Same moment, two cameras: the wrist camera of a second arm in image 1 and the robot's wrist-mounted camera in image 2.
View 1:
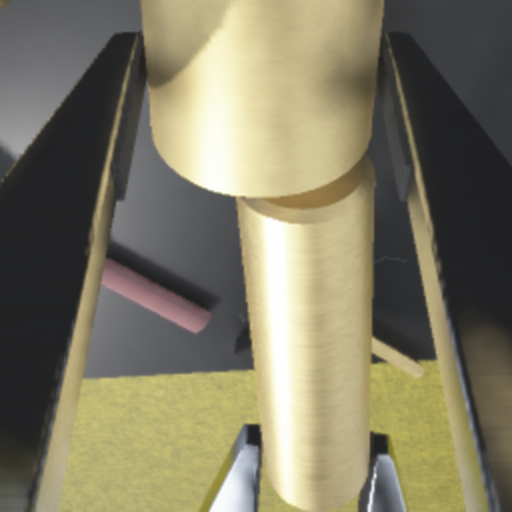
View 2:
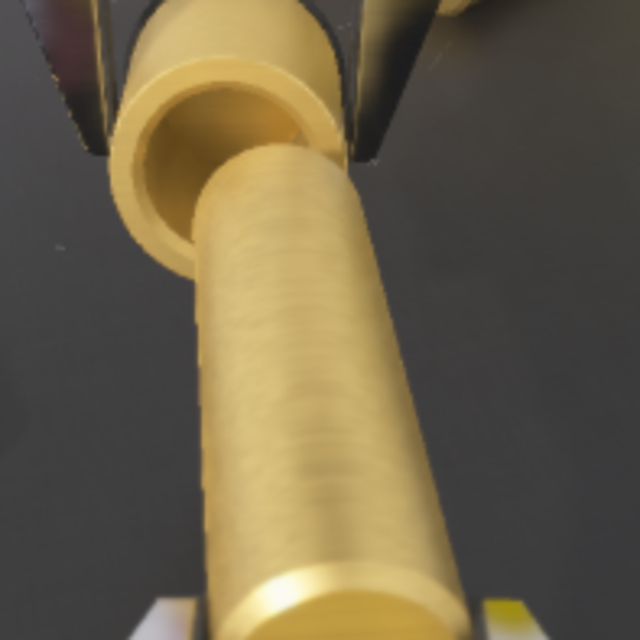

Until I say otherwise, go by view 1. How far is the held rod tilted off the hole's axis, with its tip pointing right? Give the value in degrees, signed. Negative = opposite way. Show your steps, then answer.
Tip at (303, 165)
50 mm back along its center line: (310, 323)
If it were straight, that would be at (296, 324)
The difference has a component of 14.0 px right
At about 4.14 px/mm, that's 14.0 / 4.14 = 3.4 mm
Its tail end leans asin(3.4 / 50) = 4° that way, so its tip points left
=> -4
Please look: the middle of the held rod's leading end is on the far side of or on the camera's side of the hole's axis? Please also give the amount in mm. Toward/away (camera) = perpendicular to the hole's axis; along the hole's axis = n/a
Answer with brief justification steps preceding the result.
View 1: tip at (303, 165), hole at (261, 122)
View 2: tip at (278, 222), hole at (229, 179)
Let g be the gap along the axis, d the offset away from view 1's camera, and s the offset to the right in view 1
s ≈ 8.8 mm
In view 1 it looks 8.8 mm out along the axis: 0.79 g - 0.61 d + 0.02 s = 8.8
In view 2 it looks 6.3 mm out along the axis: 0.41 g + 0.91 d - 0.1 s = 6.3
Solving: g = 12.6 mm, d = 2.2 mm
=> far side, 2.2 mm
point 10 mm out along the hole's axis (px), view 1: (261, 161)
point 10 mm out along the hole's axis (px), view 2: (227, 204)
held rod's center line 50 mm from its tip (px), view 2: (301, 381)
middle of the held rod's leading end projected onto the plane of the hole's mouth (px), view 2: (278, 191)
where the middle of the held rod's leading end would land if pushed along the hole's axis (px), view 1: (305, 117)
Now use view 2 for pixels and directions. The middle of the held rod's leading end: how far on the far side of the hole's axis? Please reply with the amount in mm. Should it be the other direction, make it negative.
1.6
